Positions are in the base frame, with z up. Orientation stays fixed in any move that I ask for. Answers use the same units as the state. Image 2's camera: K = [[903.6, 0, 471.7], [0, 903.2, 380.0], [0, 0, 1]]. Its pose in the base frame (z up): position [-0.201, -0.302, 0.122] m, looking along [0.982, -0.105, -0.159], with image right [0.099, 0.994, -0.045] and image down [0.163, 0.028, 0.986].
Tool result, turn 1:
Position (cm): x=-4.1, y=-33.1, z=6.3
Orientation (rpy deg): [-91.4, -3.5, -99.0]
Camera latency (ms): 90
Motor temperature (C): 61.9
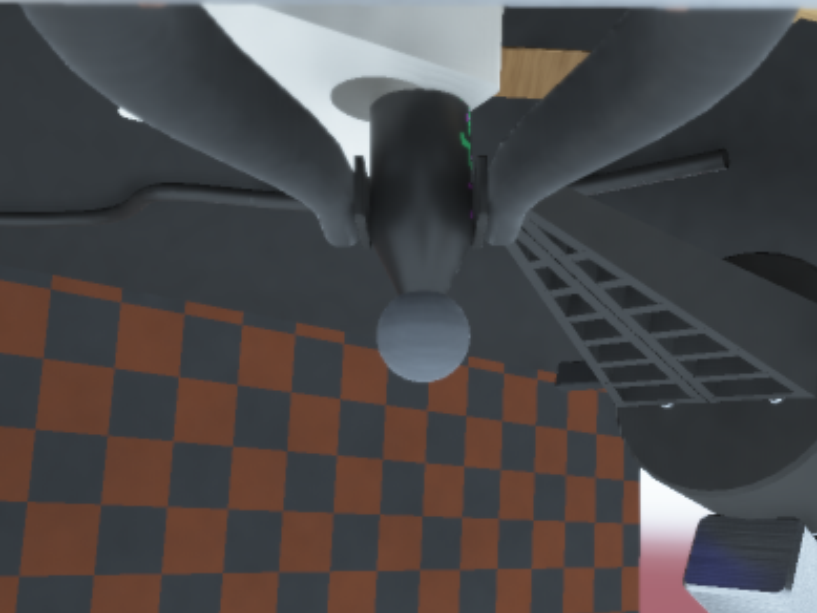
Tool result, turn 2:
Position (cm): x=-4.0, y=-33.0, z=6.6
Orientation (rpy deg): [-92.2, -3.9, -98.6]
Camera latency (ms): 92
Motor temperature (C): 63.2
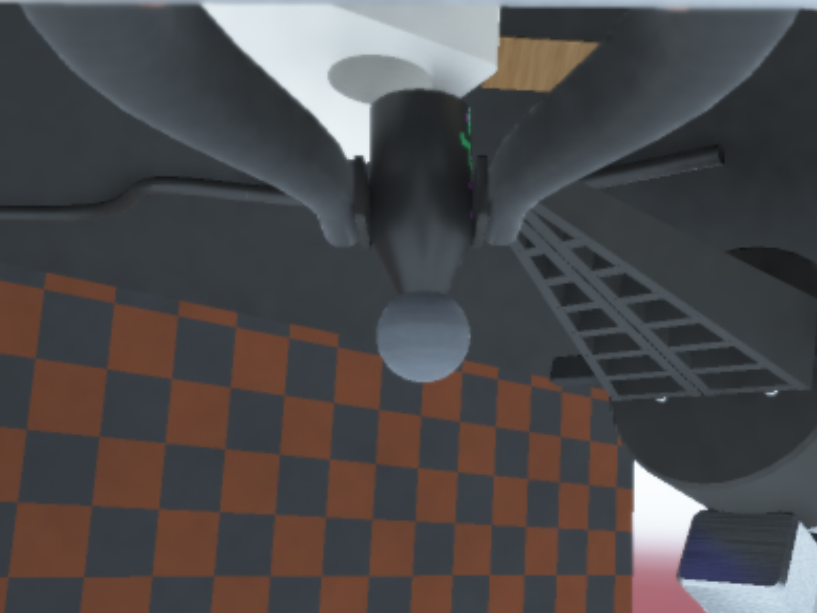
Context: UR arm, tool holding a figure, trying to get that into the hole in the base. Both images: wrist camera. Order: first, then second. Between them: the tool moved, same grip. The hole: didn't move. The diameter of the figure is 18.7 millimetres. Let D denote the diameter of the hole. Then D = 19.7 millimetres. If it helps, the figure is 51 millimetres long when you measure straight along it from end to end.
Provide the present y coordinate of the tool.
-33.0 cm
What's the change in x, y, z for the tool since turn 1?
x=0.1, y=0.1, z=0.3
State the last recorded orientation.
[-92.2, -3.9, -98.6]
